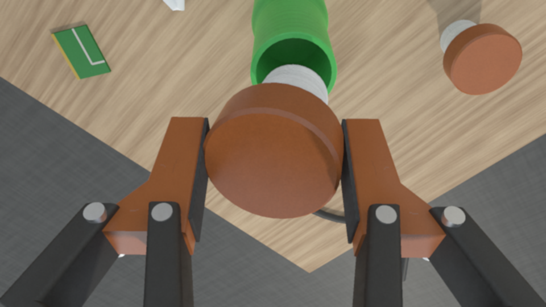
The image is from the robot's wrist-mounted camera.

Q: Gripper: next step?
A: Tilt the held object's rear end 11° to the right, pivoting on its tip. Shift the held object 4 mm toward the viewer. Then slide it straight in.
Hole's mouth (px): [293, 74]
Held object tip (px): [294, 95]
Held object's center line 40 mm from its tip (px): [269, 169]
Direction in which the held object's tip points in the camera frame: [0.20, -0.59, 0.78]
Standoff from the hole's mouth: 8 mm
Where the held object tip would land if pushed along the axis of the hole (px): [293, 85]
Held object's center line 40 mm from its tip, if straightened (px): [299, 171]
